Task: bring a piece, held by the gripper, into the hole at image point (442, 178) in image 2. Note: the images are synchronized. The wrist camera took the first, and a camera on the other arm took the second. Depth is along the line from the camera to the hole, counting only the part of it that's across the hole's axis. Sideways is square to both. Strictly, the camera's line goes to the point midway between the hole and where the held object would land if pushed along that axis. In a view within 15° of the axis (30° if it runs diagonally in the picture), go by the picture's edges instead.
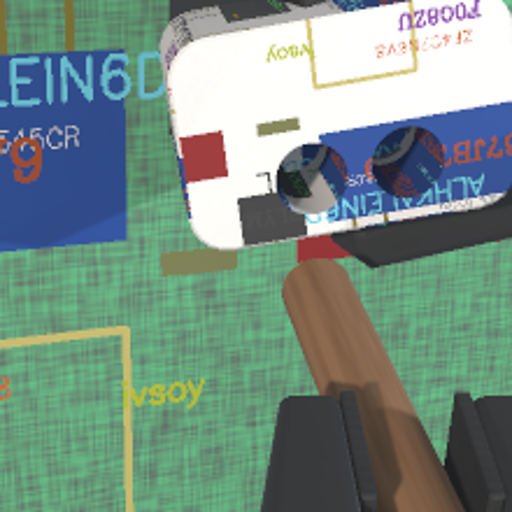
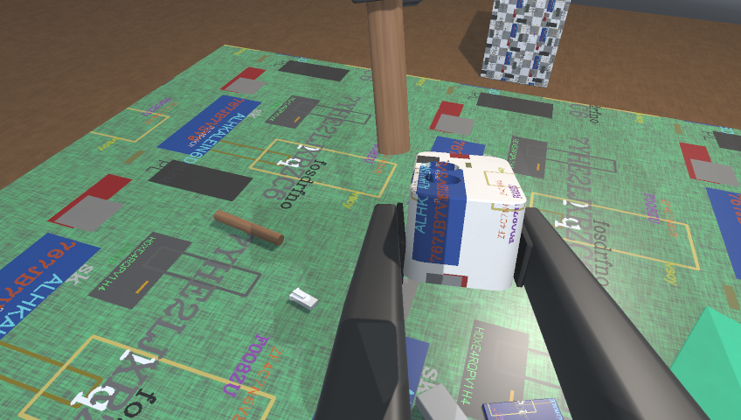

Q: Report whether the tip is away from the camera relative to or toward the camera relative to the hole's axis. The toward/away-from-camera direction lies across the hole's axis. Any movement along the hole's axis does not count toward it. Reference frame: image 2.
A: Away
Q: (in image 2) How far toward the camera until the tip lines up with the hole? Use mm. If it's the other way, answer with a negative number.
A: 16
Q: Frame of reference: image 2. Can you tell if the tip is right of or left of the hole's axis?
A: Left
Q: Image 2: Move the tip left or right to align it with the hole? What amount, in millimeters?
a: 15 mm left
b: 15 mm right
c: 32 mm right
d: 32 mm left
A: b
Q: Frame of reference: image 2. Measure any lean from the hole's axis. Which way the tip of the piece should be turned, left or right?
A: It should be turned to the left.
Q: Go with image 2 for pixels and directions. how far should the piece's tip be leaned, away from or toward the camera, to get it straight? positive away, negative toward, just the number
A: -2°
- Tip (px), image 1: (316, 289)
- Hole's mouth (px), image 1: (408, 162)
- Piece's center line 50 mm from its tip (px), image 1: (400, 481)
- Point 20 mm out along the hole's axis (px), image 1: (440, 200)
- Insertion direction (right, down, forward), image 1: [-0.04, -0.44, 0.89]
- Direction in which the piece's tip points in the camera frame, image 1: [-0.09, -0.55, 0.83]
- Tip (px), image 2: (394, 150)
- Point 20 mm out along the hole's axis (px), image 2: (449, 109)
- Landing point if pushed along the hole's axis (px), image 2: (393, 160)
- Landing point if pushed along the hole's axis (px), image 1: (312, 282)
